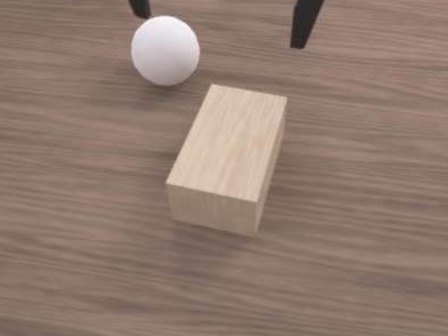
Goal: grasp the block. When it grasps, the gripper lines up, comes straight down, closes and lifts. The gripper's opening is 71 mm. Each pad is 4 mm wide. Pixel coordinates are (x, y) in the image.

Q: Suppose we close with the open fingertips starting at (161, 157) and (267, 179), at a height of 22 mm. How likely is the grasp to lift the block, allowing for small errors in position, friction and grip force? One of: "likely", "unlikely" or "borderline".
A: borderline
